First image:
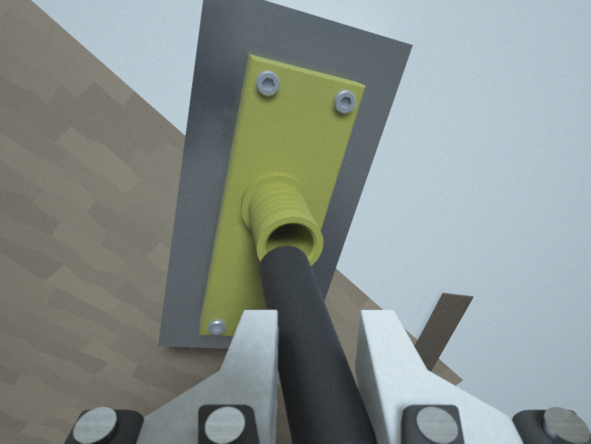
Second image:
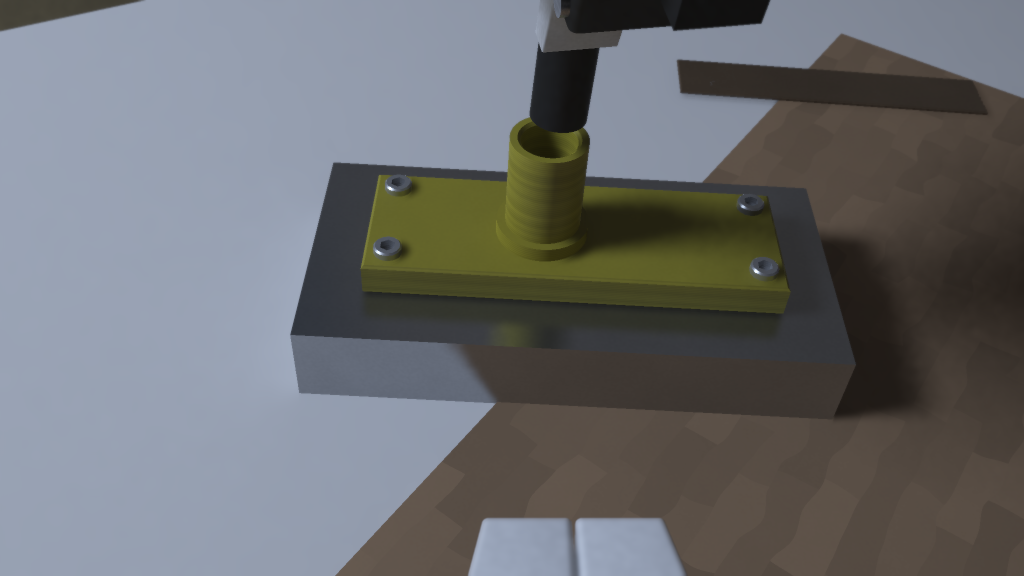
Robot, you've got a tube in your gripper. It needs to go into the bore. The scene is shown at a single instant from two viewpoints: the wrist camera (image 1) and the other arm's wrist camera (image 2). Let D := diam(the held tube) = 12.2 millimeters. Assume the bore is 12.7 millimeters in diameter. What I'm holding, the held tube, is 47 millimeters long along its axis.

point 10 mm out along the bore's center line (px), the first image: (298, 268)
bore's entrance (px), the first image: (290, 246)
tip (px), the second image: (558, 115)
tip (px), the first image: (283, 266)
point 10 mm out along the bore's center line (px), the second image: (553, 99)
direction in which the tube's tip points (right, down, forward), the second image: [-0.09, 0.72, 0.69]
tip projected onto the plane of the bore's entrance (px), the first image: (278, 249)
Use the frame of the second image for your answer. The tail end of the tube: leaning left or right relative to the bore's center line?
right
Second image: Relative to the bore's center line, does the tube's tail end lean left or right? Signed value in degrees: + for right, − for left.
3
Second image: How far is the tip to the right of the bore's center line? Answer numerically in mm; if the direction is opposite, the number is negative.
1
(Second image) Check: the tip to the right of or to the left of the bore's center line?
right
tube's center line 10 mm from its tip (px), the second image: (564, 74)
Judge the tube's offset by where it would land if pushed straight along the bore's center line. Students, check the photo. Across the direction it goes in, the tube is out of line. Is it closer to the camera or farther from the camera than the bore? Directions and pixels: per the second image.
Closer
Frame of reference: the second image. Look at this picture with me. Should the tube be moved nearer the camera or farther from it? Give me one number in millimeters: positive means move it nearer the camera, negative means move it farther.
-3 mm
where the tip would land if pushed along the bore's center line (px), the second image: (555, 146)
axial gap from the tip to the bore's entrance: 8 mm
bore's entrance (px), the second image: (549, 138)
